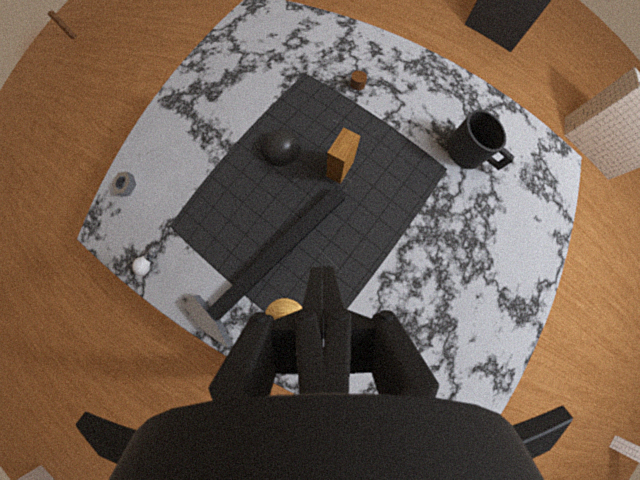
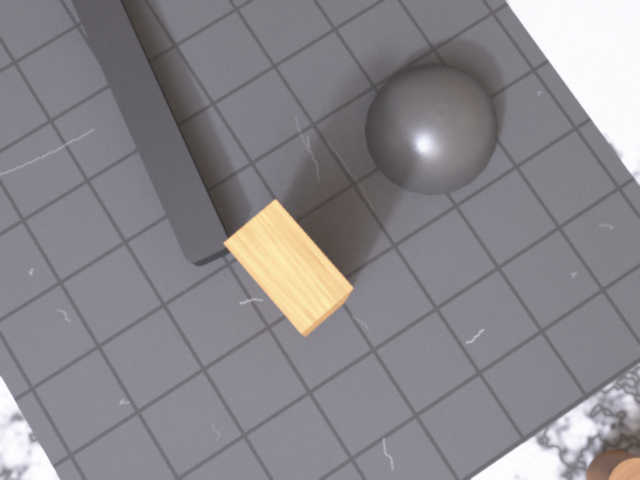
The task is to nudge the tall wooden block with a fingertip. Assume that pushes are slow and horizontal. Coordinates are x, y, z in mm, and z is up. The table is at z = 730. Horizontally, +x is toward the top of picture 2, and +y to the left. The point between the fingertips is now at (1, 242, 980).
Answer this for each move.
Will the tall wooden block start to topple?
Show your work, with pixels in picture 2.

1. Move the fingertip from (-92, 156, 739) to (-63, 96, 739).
Center of mass: (292, 277)
Path: (171, 323) to (309, 257)
The push is 9 mm up, and the edge of the base is 13 mm past the center of mass.
Tipping takes table friction over about 1.4, and most tables have less.
Answer: No.
